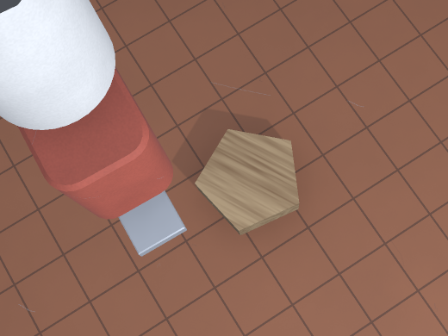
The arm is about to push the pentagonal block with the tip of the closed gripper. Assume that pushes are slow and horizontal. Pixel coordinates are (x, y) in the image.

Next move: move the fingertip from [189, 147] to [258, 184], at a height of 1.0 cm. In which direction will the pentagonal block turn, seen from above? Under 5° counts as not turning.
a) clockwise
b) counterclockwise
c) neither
c
